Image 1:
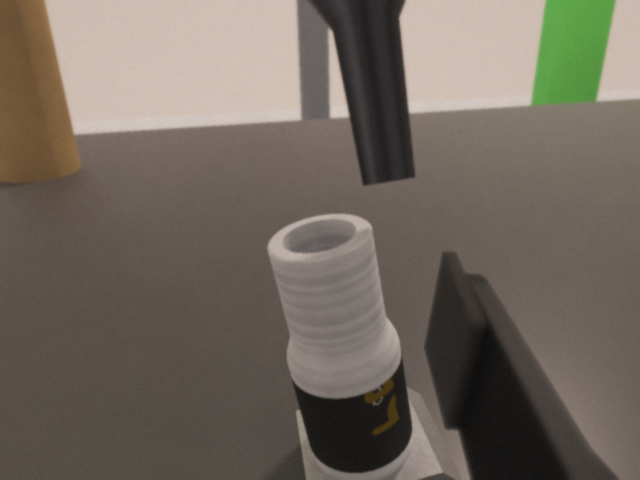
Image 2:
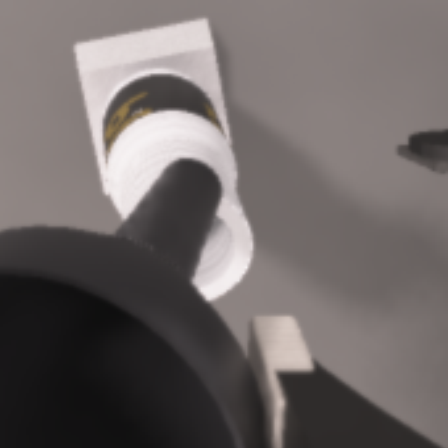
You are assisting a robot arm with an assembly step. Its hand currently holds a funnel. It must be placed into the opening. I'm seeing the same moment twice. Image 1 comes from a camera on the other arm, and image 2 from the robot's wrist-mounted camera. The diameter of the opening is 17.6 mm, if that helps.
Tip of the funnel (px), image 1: (389, 181)
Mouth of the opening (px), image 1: (318, 235)
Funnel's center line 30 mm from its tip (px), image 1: (368, 44)
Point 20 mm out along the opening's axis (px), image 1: (301, 151)
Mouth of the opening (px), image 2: (190, 249)
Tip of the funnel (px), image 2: (190, 188)
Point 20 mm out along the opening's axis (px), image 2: (204, 307)
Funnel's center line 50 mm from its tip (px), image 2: (105, 344)
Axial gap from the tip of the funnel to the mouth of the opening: 9.6 mm
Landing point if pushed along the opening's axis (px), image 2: (184, 165)
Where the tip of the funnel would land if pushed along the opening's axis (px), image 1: (394, 220)
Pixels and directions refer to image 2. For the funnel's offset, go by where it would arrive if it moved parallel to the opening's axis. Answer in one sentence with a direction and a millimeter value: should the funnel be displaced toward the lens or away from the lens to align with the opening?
It should be displaced 17.4 mm away from the lens.
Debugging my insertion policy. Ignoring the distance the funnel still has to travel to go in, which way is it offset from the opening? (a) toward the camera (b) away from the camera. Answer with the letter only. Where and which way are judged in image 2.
a
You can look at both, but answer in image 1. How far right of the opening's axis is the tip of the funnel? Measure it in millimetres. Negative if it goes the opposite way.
17.7
